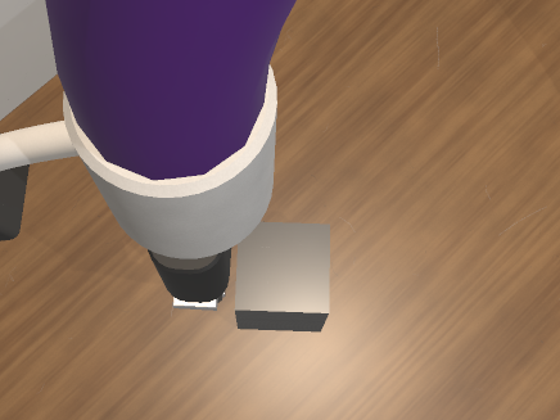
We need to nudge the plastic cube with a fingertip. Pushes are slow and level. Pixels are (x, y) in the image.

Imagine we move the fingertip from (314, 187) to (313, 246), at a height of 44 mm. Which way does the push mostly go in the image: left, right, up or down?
down

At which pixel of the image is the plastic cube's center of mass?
(281, 279)

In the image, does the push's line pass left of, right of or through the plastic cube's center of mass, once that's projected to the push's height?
Right of it

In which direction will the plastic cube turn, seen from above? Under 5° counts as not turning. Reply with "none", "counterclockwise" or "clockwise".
clockwise
